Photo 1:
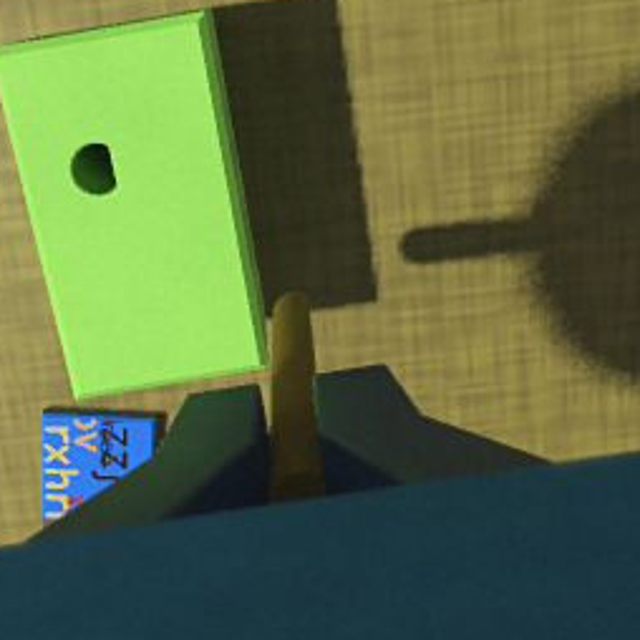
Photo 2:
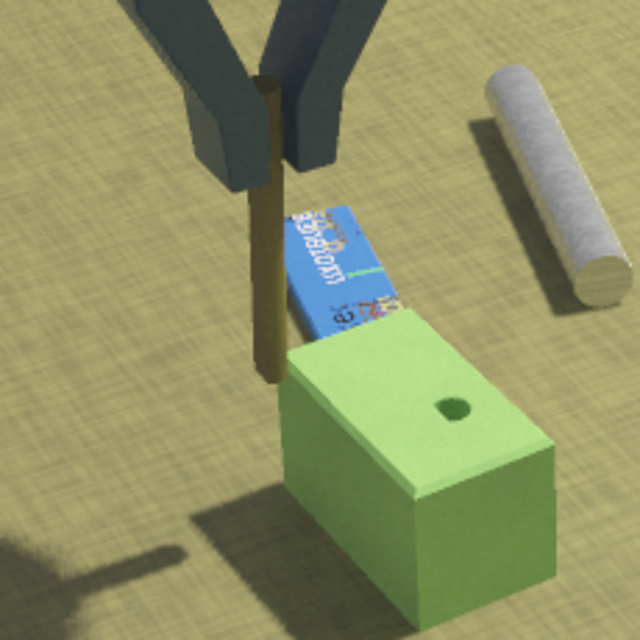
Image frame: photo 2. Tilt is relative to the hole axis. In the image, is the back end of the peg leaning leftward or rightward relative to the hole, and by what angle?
Rightward, 2°
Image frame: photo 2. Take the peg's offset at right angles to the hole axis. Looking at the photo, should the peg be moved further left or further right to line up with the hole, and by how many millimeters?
Further right, 35 mm
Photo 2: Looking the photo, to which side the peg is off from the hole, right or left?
Left
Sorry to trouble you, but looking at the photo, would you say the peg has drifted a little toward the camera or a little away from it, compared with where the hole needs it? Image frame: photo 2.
away
